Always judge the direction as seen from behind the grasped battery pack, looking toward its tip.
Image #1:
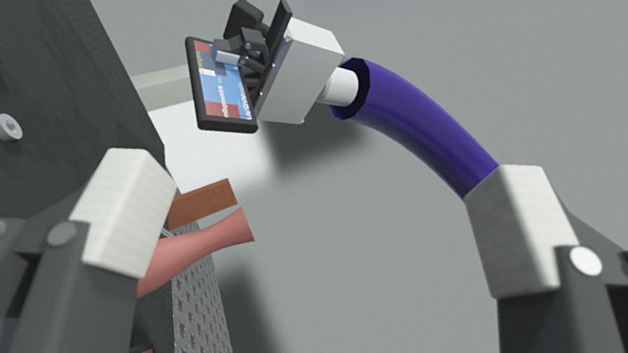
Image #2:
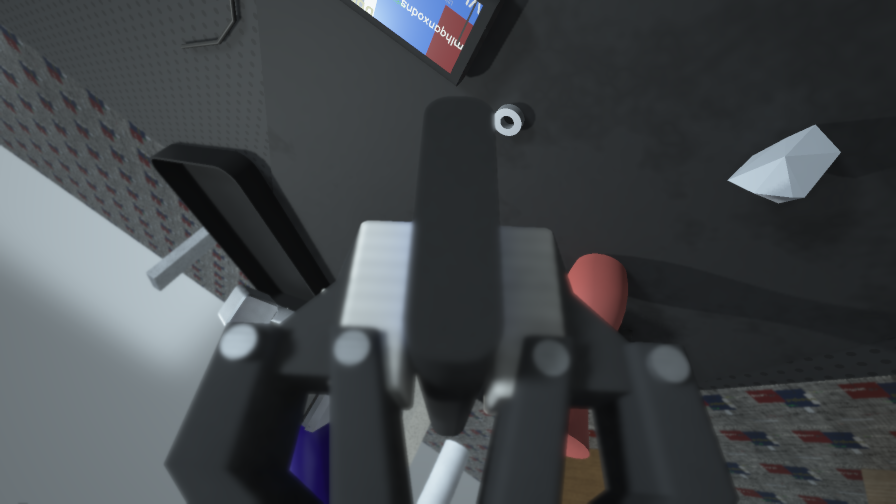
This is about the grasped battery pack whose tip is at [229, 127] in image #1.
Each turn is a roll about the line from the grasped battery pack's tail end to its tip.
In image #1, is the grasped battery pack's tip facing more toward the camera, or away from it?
toward
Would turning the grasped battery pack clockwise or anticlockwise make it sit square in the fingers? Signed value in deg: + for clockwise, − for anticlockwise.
+1
